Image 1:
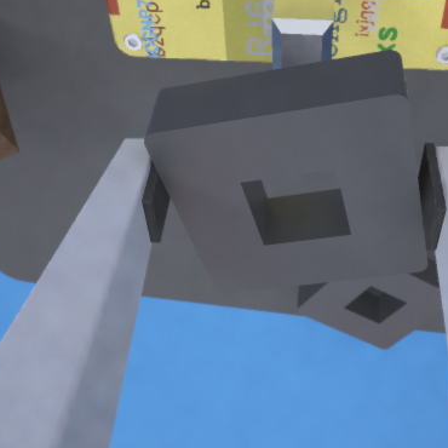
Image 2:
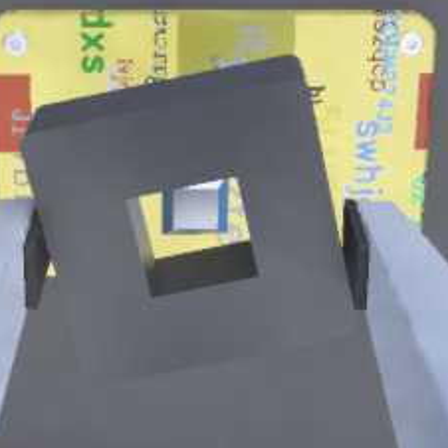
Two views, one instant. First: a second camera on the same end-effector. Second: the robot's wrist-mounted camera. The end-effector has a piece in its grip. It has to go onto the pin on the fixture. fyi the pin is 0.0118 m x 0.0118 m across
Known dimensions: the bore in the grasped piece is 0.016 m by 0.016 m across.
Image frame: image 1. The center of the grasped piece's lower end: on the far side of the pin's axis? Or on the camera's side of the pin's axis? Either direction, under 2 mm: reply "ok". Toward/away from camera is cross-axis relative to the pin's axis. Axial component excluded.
far side

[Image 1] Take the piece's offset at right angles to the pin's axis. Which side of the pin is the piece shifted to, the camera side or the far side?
The far side, 10.4 mm.

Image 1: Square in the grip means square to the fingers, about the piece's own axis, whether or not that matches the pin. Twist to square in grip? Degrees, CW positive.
+13°

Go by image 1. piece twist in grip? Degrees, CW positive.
-13°

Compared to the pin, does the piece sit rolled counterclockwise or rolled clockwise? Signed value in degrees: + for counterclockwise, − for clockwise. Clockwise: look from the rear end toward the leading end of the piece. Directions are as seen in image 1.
13

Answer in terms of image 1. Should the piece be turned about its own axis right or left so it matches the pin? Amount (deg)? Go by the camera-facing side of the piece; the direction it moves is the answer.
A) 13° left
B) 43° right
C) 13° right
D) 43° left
C

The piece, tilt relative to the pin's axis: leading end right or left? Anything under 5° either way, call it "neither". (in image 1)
neither

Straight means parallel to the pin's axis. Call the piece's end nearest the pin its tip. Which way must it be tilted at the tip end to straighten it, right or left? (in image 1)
right
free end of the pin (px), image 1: [301, 52]
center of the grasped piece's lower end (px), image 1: [299, 162]
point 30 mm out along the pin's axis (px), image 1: [291, 152]
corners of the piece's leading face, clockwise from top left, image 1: [153, 89], [400, 46], [421, 223], [224, 247]
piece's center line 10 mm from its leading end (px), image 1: [298, 200]
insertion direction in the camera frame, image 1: [0.07, -0.71, 0.70]
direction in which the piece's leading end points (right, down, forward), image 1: [0.03, -0.71, 0.70]
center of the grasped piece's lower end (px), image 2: [193, 202]
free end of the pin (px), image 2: [195, 208]
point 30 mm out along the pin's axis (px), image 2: [201, 295]
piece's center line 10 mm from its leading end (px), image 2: [193, 231]
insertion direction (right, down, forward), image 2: [-0.06, -0.26, 0.96]
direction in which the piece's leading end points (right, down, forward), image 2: [-0.03, -0.26, 0.96]
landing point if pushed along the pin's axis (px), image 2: [190, 153]
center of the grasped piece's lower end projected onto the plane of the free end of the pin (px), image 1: [305, 96]
